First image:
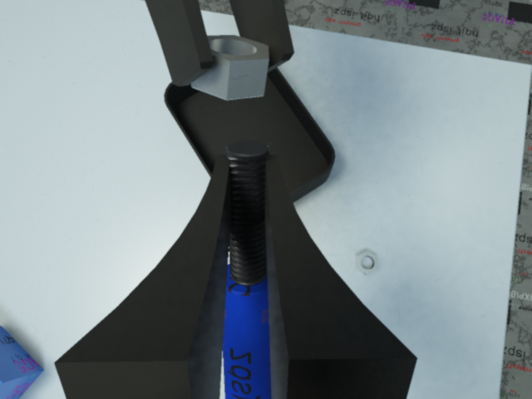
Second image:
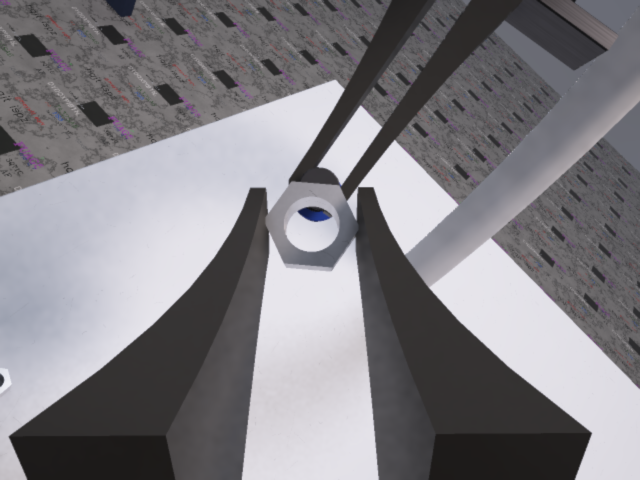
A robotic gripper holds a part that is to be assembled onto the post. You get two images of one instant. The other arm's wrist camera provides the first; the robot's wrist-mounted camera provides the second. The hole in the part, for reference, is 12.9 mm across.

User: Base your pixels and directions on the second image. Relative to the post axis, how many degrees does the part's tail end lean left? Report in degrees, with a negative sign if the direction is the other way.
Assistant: +1

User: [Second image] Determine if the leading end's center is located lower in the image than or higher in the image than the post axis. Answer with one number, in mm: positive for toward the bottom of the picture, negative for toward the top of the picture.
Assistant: +11.7

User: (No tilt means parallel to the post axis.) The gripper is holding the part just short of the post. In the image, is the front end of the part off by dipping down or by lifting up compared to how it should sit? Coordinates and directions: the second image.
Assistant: down

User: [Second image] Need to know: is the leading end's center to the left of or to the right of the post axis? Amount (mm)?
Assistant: Left, 1.9 mm

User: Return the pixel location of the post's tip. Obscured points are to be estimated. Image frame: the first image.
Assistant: (247, 146)

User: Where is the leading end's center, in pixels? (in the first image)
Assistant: (228, 84)

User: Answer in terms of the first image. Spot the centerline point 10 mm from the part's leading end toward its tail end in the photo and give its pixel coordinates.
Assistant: (232, 47)

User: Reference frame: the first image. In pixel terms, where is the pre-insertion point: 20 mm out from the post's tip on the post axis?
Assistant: (246, 70)

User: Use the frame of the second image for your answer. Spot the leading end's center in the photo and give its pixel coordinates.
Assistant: (312, 231)

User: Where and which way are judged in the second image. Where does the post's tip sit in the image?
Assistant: (319, 188)

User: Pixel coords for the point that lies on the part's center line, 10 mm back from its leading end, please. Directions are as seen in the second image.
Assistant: (311, 224)

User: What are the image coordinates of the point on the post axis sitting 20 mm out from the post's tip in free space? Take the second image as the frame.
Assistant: (320, 182)

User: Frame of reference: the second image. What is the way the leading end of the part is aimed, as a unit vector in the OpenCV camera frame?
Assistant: [0.00, 0.16, 0.99]

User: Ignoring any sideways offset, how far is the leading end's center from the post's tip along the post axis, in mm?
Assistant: 14.2 mm

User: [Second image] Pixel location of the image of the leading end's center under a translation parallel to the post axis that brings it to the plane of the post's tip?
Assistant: (312, 230)

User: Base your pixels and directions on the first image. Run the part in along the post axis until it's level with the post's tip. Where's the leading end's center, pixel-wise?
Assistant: (230, 133)

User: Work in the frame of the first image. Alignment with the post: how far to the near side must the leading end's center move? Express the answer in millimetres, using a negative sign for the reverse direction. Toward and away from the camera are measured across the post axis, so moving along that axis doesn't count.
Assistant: +10.9

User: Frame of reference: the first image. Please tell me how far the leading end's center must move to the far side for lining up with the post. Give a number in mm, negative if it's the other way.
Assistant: -10.9

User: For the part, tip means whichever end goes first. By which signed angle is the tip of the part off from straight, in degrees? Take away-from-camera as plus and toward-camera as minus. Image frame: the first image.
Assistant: +9°
